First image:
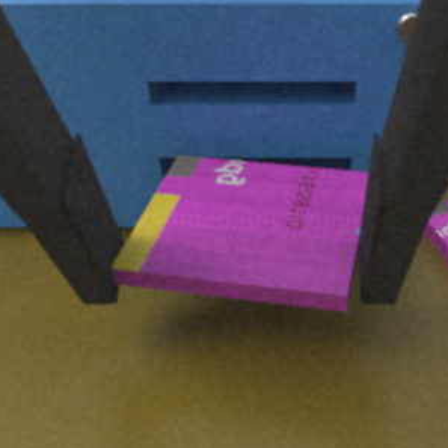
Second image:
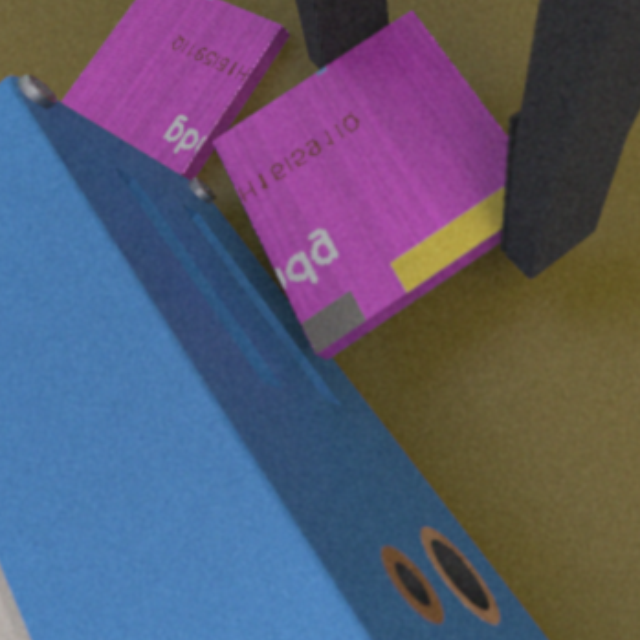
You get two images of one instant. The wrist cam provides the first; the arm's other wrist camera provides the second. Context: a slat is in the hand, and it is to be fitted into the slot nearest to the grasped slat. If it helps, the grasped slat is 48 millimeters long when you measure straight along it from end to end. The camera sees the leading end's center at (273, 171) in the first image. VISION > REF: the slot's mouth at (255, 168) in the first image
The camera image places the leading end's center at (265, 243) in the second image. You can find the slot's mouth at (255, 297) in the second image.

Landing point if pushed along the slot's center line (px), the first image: (274, 157)
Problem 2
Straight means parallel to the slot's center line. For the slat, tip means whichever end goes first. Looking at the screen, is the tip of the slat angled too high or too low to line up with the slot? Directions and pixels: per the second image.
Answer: Too high
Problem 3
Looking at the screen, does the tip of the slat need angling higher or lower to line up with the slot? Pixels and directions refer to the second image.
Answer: Lower
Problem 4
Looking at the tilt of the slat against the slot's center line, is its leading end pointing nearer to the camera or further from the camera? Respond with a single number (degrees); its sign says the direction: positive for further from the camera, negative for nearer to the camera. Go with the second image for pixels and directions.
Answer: 3
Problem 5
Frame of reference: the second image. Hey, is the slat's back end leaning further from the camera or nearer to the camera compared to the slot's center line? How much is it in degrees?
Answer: Nearer, 3°
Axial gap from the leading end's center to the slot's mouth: 8.2 mm
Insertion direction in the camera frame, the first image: [0.00, -0.68, 0.73]
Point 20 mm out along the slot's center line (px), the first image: (252, 205)
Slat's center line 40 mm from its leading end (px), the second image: (443, 123)
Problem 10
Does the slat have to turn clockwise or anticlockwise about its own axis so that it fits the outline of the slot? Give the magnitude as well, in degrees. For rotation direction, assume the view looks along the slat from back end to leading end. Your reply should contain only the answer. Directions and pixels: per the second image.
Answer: 0°
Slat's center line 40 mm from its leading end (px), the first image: (236, 266)
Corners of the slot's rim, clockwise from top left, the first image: (158, 157), (352, 157), (351, 178), (161, 178)
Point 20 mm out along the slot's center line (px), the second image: (333, 221)
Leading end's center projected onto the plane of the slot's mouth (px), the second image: (232, 274)
